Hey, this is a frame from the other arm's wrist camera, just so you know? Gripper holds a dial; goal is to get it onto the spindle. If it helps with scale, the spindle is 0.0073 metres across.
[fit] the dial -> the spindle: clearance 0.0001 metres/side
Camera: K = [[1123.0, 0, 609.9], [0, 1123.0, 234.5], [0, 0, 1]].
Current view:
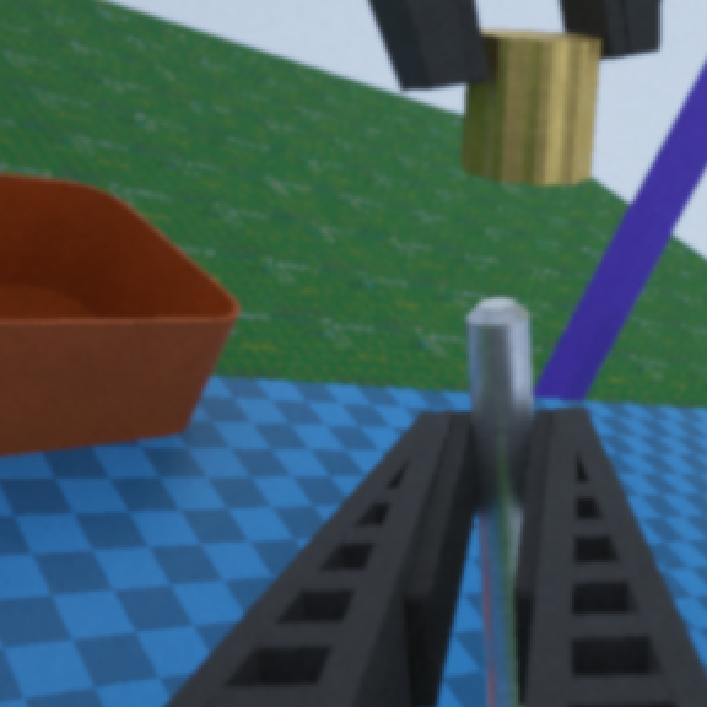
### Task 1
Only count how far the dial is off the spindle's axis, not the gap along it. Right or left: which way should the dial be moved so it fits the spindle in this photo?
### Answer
left
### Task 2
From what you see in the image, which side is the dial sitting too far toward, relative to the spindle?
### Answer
The right
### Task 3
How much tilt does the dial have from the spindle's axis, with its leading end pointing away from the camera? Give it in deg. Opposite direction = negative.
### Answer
2
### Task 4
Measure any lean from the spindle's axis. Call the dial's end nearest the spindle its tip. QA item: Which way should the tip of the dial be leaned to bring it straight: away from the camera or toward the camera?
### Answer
The tip should be leaned 2° toward the camera.
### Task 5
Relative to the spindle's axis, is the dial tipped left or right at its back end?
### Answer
right
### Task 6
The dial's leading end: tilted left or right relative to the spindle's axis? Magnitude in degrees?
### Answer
6 degrees left
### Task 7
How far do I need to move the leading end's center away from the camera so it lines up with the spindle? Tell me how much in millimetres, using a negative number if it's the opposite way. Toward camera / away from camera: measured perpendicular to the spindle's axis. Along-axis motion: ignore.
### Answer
-1.4
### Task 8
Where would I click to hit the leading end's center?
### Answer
[526, 171]
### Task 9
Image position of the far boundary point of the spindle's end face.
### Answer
[497, 298]
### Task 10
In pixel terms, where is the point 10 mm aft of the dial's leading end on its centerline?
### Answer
[531, 85]
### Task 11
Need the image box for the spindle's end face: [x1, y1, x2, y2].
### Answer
[479, 298, 514, 308]
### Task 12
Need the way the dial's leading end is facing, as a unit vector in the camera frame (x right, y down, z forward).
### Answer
[-0.08, 0.97, 0.24]
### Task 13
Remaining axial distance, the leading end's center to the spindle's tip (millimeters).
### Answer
15.2 mm
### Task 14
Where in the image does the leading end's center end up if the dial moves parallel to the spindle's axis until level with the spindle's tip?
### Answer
[531, 298]
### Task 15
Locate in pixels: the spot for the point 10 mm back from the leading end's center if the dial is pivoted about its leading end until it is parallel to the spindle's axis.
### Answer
[522, 84]
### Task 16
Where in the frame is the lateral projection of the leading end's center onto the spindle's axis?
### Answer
[491, 174]
